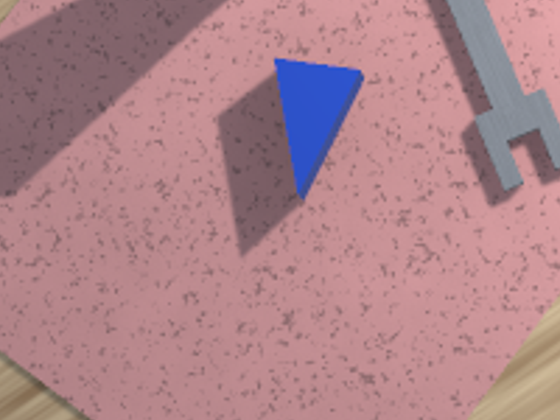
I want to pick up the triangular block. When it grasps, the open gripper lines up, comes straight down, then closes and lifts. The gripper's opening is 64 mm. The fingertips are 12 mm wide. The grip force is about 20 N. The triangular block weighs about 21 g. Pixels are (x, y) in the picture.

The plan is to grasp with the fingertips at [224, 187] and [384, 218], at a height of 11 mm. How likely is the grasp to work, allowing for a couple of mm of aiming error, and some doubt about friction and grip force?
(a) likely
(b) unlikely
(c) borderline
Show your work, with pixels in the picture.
Way in: clear.
The fingers overlap it by 16 mm from their tips.
Width at the pads: 2 mm
Once gripped, the pads press on it about 20° from head-on.
Weight: about 21 g
Center of mass: [313, 111], 32 mm horizontally from the middle of where it's gripped
The pads can hold that.
Answer: a
